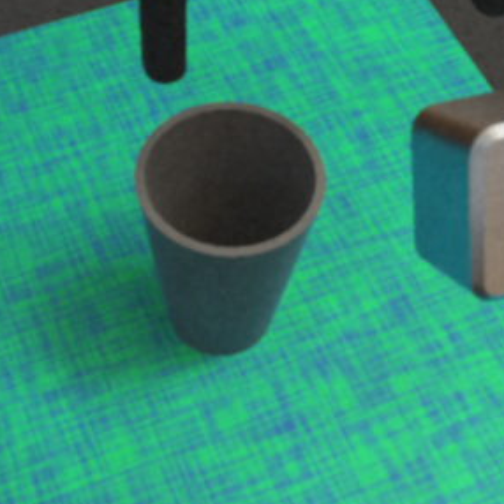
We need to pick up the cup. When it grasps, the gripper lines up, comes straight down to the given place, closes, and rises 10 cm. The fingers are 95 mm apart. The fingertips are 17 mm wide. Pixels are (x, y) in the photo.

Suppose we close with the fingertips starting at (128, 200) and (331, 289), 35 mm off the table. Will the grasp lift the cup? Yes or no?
Yes
